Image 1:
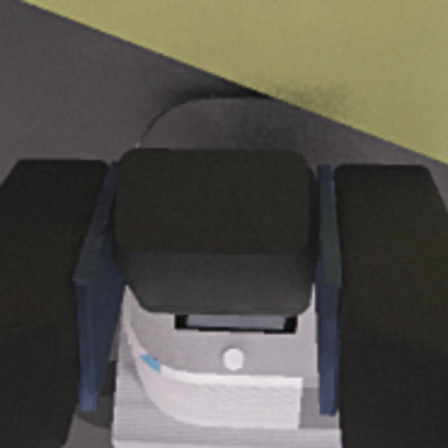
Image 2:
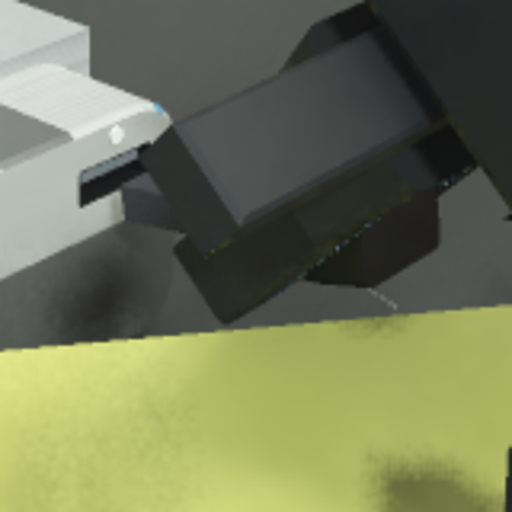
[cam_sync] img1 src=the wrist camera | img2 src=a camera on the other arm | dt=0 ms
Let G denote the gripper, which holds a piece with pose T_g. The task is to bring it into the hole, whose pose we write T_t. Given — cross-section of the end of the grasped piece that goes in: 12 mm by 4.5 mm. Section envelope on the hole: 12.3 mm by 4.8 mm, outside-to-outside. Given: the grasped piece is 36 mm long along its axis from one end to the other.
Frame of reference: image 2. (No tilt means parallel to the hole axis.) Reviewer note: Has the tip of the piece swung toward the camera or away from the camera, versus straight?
The tip has swung 6° away from the camera.
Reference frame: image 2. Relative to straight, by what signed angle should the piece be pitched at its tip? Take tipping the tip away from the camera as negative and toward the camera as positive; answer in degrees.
+6°
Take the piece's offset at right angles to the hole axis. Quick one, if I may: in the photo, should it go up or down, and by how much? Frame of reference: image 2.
Down, 0.7 mm
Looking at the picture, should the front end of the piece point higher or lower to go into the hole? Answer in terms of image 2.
higher
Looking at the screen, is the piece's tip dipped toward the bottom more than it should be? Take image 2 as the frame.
Yes
